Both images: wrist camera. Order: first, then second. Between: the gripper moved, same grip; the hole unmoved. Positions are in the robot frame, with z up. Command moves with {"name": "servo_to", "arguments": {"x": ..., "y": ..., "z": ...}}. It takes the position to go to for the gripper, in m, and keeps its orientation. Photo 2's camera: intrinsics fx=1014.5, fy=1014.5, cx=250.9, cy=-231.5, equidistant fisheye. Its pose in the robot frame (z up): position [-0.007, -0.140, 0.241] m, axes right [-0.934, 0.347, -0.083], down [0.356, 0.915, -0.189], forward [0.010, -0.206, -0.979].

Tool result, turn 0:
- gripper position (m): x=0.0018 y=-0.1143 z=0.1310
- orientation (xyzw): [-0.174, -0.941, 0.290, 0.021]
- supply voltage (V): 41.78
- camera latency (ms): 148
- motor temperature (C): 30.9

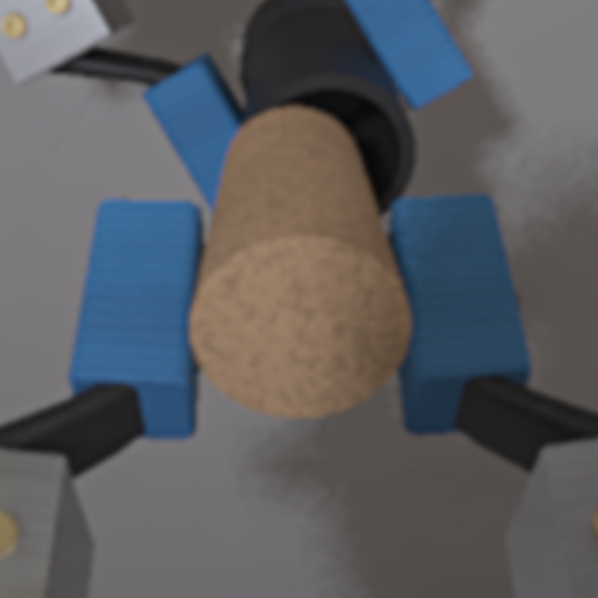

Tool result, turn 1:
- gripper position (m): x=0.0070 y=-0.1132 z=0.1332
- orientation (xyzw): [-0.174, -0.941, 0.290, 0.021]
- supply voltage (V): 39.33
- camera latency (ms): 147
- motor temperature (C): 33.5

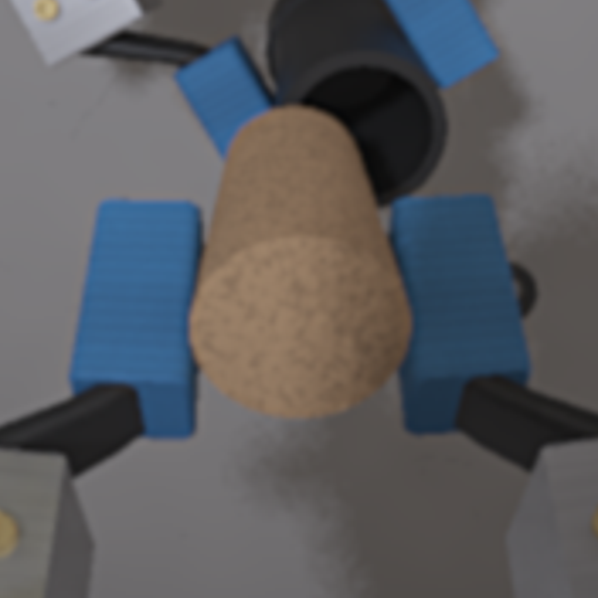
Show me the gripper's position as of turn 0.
x=0.0018 y=-0.1143 z=0.1310
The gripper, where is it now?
x=0.0070 y=-0.1132 z=0.1332
